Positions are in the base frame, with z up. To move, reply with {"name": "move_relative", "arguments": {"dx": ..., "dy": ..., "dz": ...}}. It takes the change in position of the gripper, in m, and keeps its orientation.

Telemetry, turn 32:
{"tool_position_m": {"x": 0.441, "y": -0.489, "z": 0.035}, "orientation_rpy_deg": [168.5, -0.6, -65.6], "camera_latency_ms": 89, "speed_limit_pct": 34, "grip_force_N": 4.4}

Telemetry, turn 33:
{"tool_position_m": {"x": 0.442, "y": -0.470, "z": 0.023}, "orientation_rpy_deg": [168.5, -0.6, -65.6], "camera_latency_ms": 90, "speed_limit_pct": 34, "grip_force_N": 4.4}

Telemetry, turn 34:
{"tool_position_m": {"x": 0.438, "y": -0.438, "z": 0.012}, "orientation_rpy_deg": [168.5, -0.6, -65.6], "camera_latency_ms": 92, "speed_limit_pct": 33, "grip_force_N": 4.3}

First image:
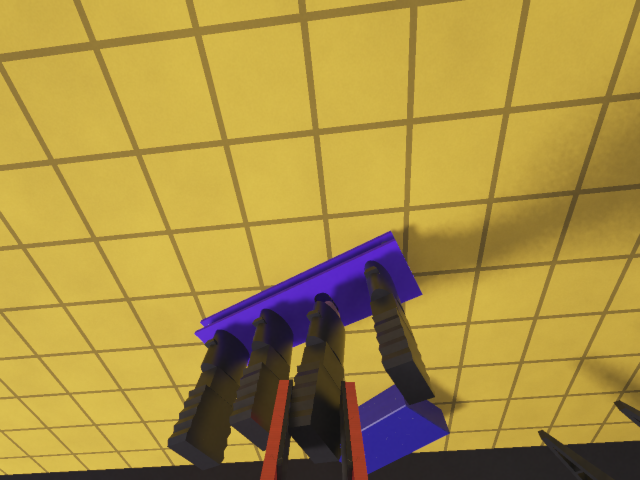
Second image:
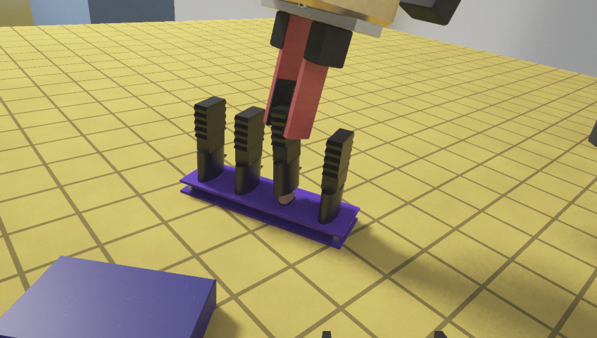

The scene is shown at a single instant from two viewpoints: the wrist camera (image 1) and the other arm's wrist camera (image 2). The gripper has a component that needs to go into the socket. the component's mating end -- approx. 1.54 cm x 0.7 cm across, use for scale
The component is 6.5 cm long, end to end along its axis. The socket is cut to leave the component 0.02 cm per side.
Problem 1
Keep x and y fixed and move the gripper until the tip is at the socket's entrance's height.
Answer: {"name": "move_relative", "arguments": {"dx": 0.000, "dy": 0.000, "dz": -0.002}}

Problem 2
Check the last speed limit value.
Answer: 33%
